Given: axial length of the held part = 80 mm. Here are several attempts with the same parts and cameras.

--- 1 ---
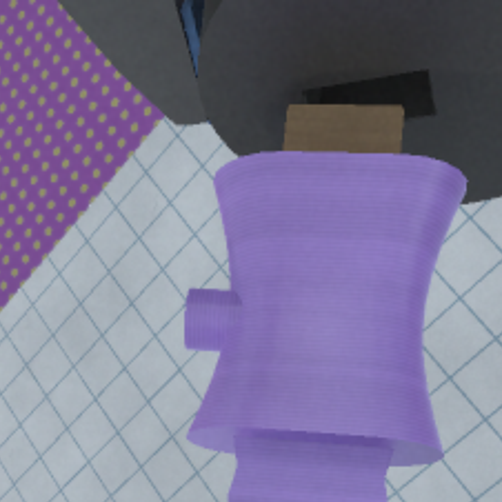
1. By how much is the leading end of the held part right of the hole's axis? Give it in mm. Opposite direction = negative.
-3.2
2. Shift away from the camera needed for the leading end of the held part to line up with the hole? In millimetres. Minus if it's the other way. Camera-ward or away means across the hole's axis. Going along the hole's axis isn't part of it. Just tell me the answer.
-1.3
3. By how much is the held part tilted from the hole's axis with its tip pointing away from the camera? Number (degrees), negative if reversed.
-9
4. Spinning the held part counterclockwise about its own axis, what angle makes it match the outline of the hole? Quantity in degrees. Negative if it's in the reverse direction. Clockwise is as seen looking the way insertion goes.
+15
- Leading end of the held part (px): (343, 119)
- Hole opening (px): (369, 103)

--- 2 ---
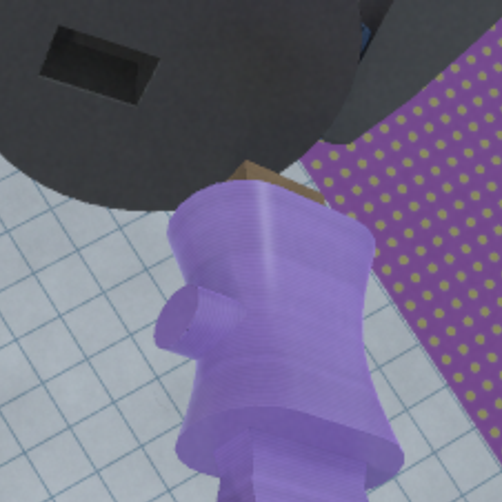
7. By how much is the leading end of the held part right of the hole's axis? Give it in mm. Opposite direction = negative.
+24.7
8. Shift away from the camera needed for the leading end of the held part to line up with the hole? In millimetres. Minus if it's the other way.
-13.8
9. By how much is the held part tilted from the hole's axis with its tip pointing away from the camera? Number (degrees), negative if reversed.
-2
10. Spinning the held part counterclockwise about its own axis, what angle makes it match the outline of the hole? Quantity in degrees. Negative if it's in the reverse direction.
+10
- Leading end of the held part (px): (267, 193)
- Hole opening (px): (99, 68)

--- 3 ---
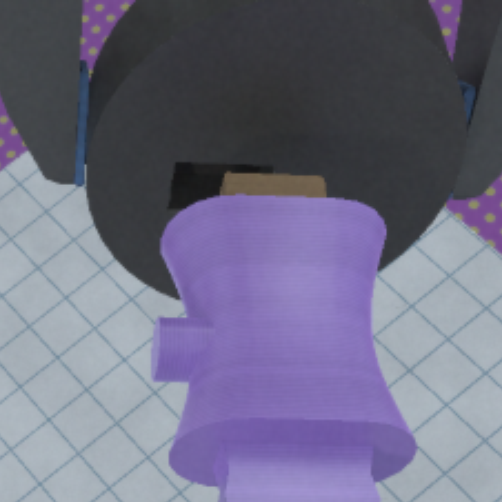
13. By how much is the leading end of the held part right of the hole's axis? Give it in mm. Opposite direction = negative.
+7.0
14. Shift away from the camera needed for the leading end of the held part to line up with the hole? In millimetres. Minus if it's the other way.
+4.0
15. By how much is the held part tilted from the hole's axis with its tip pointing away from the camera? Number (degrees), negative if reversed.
-9
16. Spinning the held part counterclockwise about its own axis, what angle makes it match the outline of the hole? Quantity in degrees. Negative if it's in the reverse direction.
0
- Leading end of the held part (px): (267, 193)
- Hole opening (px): (220, 189)

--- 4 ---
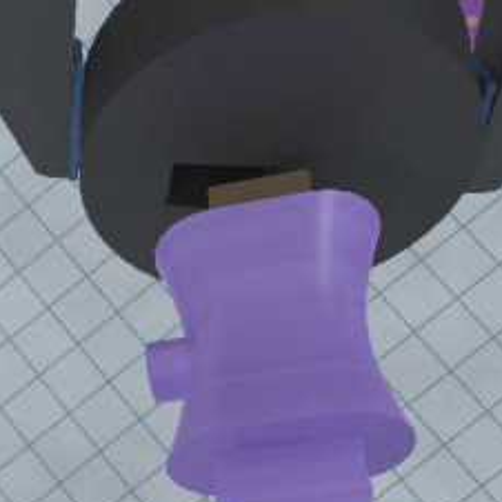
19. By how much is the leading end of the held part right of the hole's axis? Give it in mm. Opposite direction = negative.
+5.6
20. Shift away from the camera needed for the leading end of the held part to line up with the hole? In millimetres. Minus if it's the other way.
-1.7
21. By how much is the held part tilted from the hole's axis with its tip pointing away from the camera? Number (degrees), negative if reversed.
+1
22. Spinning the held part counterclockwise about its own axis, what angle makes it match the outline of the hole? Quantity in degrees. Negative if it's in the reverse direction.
-17
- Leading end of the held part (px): (260, 196)
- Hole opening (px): (221, 188)

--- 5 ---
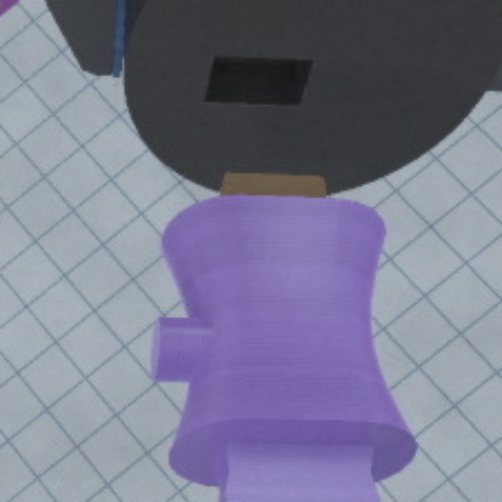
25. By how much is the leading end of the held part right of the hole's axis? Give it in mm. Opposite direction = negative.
0.0
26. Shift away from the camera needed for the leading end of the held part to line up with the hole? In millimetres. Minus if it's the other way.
0.0
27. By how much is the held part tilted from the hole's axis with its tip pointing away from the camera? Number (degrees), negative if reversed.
0
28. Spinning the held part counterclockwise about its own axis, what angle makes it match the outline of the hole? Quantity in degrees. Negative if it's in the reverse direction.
0
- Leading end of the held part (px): (267, 193)
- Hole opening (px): (258, 82)

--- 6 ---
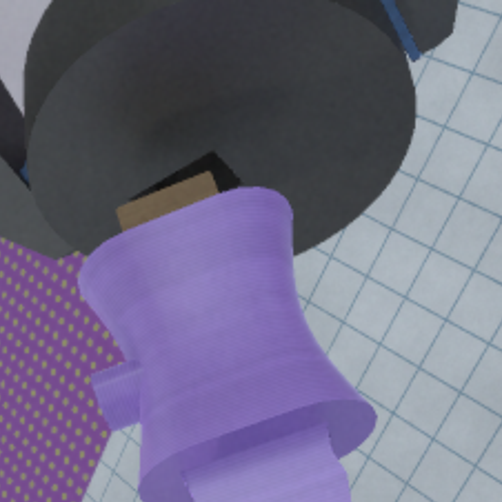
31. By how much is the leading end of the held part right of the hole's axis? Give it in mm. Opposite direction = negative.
-3.0
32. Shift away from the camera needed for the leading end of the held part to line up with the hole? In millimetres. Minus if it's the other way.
+6.1
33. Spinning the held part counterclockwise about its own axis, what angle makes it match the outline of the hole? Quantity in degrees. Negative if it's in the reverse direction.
+21
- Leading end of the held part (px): (167, 206)
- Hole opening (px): (185, 191)

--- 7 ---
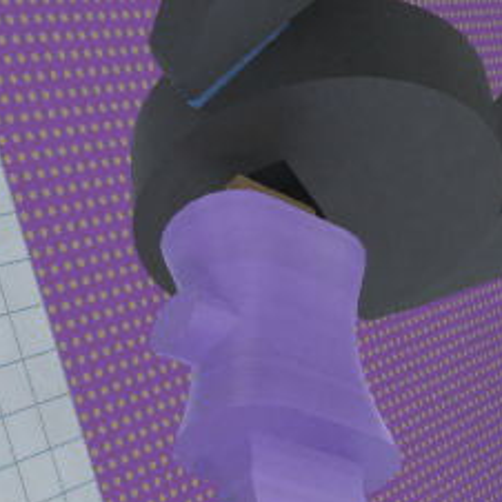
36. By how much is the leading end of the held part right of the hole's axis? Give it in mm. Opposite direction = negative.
-3.0
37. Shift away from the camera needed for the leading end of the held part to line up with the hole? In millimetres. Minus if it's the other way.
+4.5
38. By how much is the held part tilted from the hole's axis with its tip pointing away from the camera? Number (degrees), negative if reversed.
+3
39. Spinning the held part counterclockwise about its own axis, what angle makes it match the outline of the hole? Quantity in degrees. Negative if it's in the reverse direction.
-25
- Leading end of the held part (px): (258, 208)
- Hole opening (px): (278, 201)

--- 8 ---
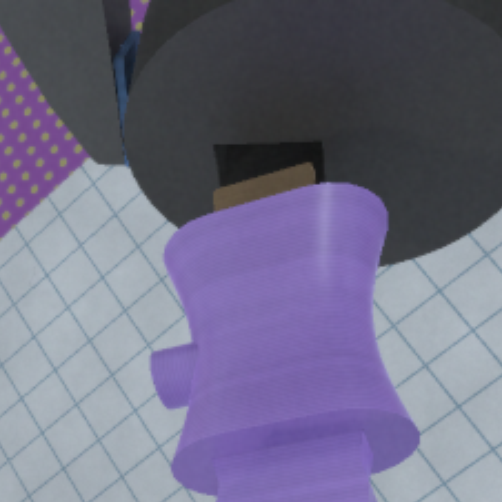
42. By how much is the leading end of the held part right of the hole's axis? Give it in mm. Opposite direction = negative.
+0.3
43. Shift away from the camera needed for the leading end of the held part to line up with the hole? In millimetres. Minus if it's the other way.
-1.6
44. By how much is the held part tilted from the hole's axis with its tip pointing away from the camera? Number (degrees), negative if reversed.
+3
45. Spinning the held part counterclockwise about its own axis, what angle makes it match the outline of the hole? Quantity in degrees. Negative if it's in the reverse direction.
-11
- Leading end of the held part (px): (268, 193)
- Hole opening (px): (269, 165)
